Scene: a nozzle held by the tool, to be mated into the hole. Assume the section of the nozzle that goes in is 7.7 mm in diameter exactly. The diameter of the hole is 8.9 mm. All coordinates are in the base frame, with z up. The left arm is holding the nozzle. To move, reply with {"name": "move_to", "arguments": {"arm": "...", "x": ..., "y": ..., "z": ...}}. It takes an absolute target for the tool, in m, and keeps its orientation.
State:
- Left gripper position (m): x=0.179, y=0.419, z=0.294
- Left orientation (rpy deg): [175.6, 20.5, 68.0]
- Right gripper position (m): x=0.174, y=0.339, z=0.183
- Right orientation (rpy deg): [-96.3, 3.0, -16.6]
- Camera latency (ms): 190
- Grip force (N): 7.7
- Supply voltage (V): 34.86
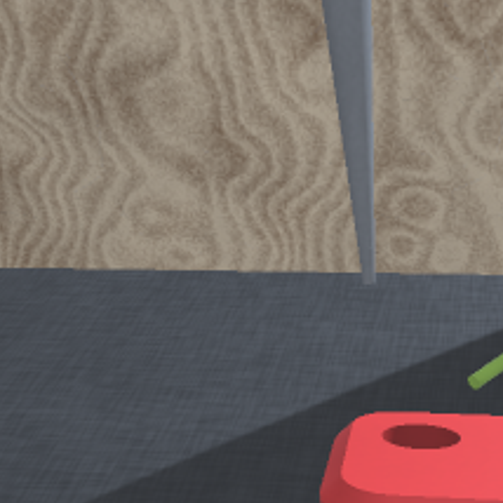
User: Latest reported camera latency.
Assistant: 190 ms
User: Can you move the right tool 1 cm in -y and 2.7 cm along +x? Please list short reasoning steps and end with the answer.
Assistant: Now at x=0.174, y=0.339, z=0.183
Move by x=0.027, y=-0.010, z=0.000
x: 0.174 + 0.027 = 0.201
y: 0.339 - 0.010 = 0.329
z: 0.183 + 0.000 = 0.183
Final answer: {"name": "move_to", "arguments": {"arm": "right", "x": 0.201, "y": 0.329, "z": 0.183}}
